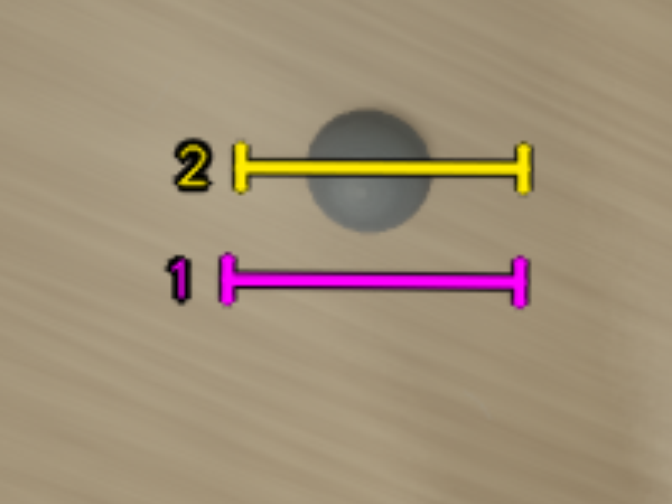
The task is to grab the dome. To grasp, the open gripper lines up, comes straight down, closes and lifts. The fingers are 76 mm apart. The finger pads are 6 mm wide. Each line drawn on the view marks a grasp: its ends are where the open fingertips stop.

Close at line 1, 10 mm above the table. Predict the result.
The fingers miss it, and close on air.
